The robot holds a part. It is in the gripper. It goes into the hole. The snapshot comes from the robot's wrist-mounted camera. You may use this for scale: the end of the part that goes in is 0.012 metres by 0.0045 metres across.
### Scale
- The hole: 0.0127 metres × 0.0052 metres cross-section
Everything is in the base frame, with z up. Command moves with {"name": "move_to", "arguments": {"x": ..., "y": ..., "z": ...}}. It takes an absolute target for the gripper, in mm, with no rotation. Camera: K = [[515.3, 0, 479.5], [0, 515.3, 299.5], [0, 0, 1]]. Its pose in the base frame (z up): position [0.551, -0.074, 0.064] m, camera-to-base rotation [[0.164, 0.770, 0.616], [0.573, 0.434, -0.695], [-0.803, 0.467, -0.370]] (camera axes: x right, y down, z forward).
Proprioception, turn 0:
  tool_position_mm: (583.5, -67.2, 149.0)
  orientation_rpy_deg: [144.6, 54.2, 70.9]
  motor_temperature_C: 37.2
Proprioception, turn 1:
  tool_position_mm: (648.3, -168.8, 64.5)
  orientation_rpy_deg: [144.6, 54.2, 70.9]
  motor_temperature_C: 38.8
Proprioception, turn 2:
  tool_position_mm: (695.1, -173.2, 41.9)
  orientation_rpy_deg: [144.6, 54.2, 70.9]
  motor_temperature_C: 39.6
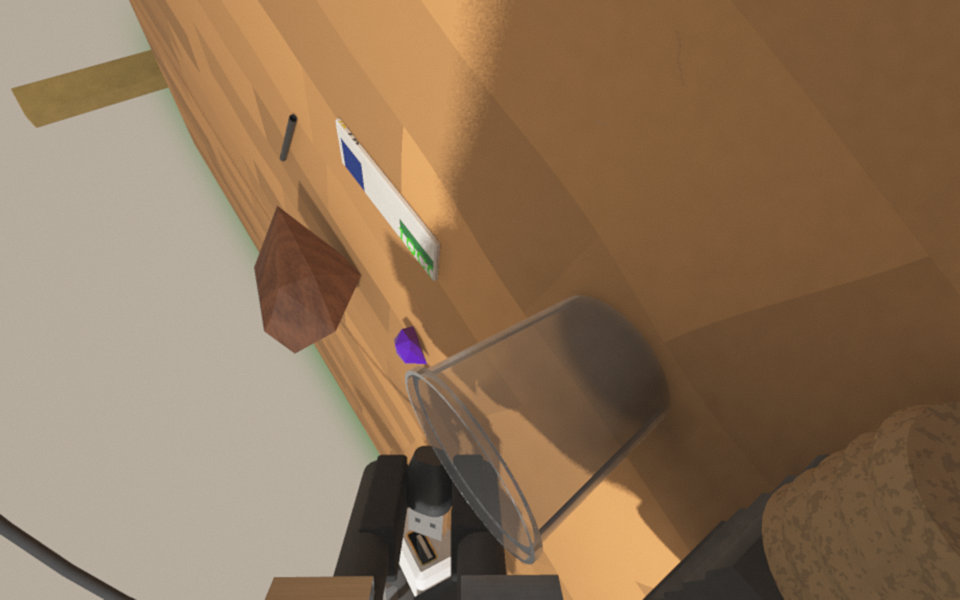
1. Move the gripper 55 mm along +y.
{"name": "move_to", "arguments": {"x": 695.1, "y": -118.2, "z": 41.9}}
